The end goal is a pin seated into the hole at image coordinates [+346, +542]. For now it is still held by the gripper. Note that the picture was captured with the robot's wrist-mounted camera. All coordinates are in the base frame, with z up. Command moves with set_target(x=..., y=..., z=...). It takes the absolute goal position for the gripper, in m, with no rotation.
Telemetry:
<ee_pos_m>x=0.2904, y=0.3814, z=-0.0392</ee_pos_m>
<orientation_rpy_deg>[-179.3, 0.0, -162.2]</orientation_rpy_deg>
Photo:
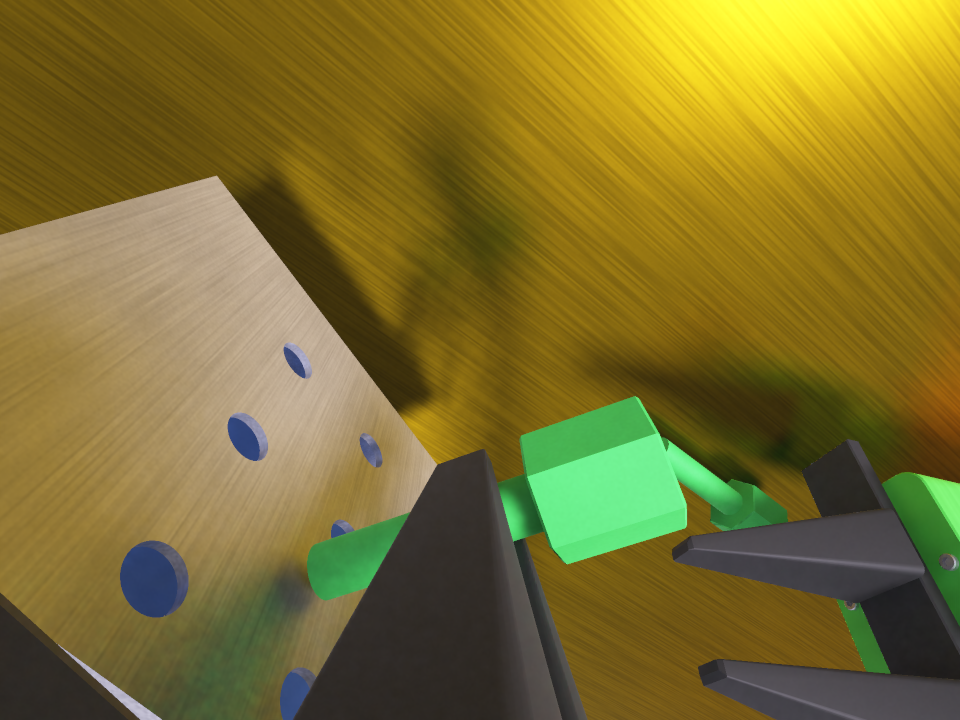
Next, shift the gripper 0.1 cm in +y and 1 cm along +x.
set_target(x=0.3004, y=0.3824, z=-0.0392)
